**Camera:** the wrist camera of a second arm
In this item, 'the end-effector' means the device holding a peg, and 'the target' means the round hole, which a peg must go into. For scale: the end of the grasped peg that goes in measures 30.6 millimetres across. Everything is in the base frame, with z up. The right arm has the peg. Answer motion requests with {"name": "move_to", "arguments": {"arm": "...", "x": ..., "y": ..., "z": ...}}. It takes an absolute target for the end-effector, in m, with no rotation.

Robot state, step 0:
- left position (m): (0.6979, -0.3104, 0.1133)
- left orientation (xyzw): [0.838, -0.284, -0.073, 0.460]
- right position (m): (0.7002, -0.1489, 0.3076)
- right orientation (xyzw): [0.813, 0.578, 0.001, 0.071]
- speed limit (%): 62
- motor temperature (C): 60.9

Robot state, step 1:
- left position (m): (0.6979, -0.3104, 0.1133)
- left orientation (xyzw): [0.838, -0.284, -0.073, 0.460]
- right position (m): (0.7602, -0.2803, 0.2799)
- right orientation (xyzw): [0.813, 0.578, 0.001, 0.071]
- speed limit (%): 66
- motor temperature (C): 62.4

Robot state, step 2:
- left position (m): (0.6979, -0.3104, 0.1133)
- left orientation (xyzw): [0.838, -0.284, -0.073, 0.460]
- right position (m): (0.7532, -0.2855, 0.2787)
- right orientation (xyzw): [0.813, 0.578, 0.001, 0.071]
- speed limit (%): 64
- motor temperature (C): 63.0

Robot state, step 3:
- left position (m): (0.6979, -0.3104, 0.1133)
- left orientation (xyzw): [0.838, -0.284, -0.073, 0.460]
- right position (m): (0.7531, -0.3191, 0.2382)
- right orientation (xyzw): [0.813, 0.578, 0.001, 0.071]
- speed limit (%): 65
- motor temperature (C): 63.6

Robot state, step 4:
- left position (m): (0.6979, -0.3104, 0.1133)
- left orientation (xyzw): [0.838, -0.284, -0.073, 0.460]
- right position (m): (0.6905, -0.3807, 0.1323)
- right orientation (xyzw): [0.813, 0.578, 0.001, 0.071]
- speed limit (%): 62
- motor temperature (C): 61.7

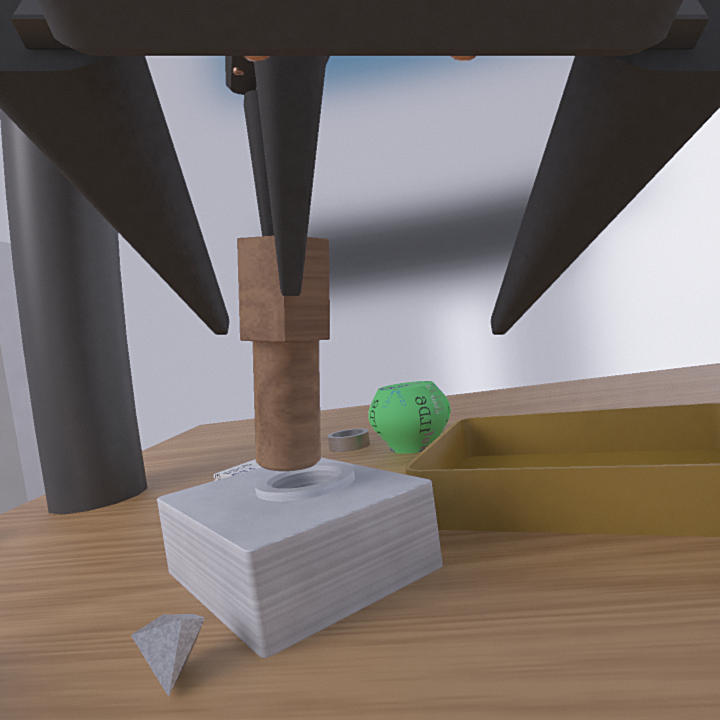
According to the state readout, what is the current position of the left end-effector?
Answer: (0.6979, -0.3104, 0.1133)
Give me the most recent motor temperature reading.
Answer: 61.7 C
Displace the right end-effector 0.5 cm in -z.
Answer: {"name": "move_to", "arguments": {"arm": "right", "x": 0.6905, "y": -0.3807, "z": 0.1273}}
